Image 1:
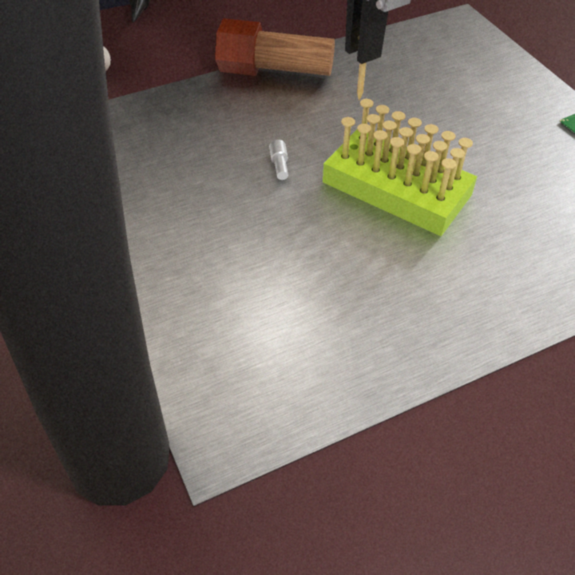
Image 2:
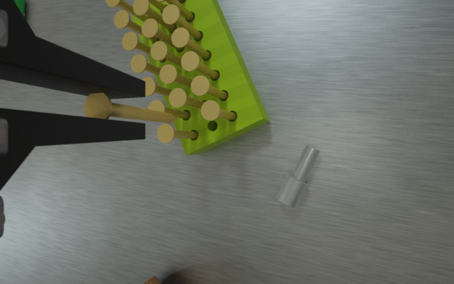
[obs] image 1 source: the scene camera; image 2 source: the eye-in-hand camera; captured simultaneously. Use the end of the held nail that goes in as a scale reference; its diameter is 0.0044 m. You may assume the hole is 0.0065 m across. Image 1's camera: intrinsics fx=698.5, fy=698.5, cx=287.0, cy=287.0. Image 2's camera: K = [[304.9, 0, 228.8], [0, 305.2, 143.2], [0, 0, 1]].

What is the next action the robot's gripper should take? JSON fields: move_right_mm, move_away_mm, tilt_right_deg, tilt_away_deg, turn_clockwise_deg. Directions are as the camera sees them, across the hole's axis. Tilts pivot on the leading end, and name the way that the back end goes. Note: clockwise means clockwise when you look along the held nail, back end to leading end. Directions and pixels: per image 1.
{"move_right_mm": -0.2, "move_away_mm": 0.5, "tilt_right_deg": 0, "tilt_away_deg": 0, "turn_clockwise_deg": 0}
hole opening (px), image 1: x=354, y=146
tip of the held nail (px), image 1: x=359, y=100
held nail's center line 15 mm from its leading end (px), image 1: x=361, y=82
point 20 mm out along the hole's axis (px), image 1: x=356, y=125
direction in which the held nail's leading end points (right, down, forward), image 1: [-0.01, 0.63, 0.78]
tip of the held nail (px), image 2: x=176, y=119
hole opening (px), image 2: x=212, y=125
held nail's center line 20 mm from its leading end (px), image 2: x=151, y=115
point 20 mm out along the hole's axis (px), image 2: x=197, y=123
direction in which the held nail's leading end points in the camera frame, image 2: [0.33, 0.00, 0.94]
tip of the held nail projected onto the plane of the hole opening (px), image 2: x=212, y=124
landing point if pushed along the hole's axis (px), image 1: x=354, y=147
